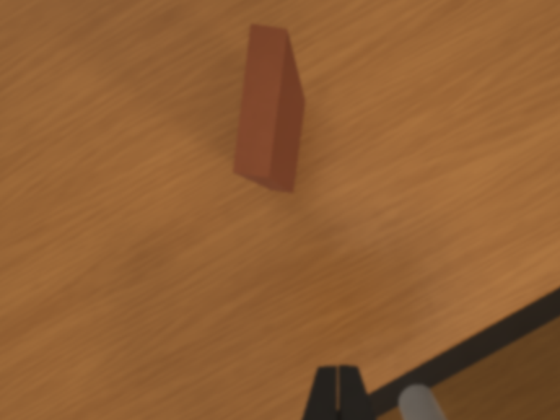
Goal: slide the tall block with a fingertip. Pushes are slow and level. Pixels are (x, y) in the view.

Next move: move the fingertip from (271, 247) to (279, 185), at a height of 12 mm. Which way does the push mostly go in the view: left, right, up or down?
up

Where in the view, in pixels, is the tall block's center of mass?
(277, 128)

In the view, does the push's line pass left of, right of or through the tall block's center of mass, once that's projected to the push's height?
Through it

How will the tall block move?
It slides along with almost no turn.
